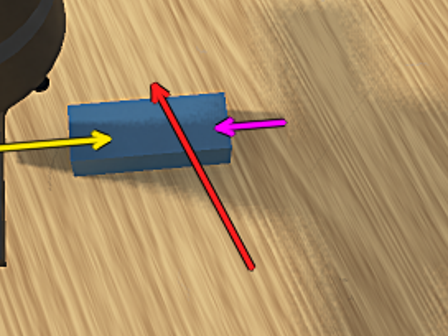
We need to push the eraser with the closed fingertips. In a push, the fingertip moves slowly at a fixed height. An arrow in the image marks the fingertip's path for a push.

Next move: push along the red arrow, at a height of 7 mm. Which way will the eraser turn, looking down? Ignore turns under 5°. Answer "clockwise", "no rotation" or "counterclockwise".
counterclockwise
